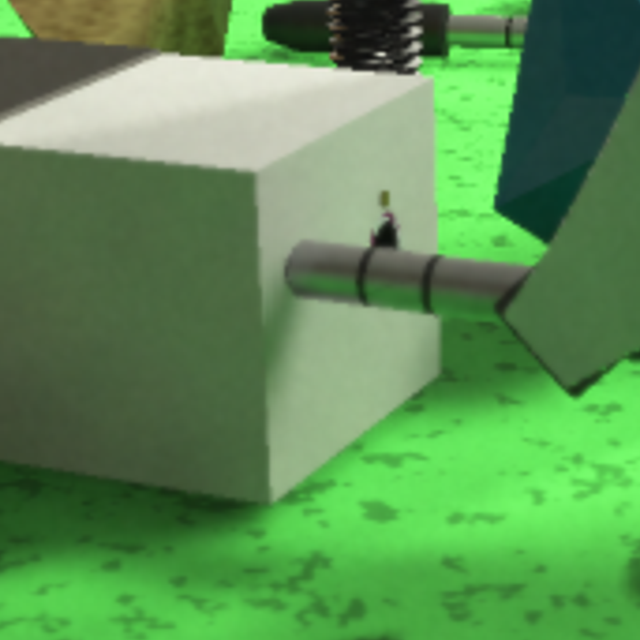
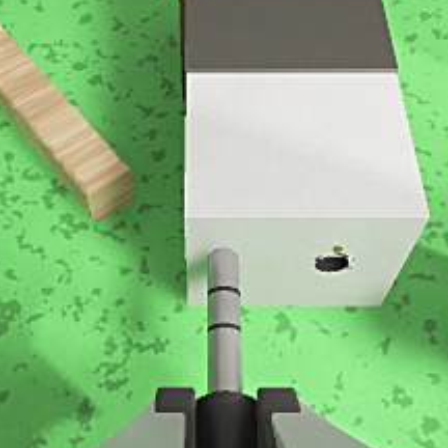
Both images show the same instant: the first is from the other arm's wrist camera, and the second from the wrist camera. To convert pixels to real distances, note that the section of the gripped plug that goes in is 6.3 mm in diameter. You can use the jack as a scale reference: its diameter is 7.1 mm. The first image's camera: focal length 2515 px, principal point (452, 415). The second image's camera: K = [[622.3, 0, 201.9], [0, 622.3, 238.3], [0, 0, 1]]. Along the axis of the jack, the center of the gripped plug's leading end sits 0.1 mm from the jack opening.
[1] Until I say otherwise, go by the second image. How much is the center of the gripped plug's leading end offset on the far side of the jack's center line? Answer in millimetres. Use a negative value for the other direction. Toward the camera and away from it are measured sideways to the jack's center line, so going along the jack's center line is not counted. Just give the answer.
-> -7.8
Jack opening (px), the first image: (384, 251)
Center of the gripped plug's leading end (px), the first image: (294, 267)
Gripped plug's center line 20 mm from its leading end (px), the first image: (463, 288)
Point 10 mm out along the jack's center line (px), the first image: (463, 260)
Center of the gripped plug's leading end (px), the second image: (222, 253)
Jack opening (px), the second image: (331, 264)
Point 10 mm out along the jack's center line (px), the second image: (337, 308)
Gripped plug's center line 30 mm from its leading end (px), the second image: (225, 401)
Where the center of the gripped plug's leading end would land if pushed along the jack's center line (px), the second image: (222, 252)
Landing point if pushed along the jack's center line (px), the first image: (293, 267)
